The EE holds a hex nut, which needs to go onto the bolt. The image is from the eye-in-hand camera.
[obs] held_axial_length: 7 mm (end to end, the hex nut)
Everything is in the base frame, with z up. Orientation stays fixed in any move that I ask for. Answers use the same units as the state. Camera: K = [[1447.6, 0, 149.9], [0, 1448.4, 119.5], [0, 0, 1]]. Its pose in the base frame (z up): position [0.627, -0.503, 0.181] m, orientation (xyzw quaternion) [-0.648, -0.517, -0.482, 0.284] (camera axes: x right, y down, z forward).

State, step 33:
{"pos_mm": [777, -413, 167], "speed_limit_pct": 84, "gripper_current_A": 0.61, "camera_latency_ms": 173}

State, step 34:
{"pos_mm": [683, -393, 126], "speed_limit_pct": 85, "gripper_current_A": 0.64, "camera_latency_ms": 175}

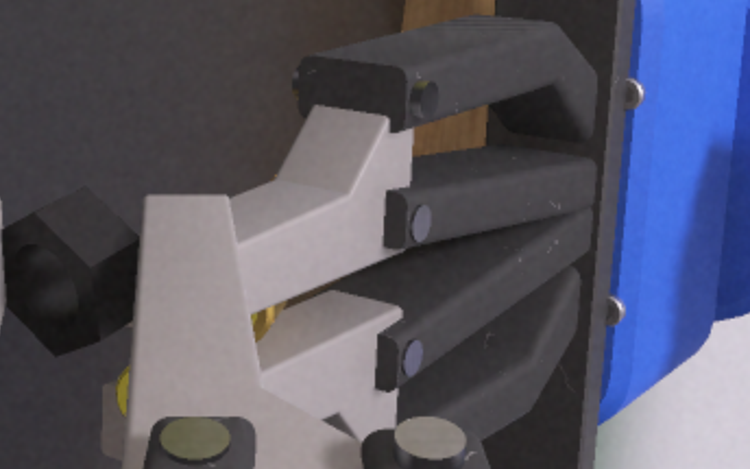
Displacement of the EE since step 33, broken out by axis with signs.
[-94, 20, -41]
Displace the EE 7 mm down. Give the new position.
[683, -393, 119]
